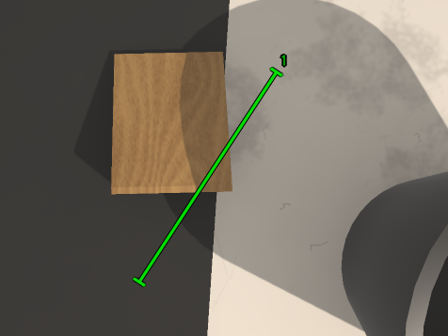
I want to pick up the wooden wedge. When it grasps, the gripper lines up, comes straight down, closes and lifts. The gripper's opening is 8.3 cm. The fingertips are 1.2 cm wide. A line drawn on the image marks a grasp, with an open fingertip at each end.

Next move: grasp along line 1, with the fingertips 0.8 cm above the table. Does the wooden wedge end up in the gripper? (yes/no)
no
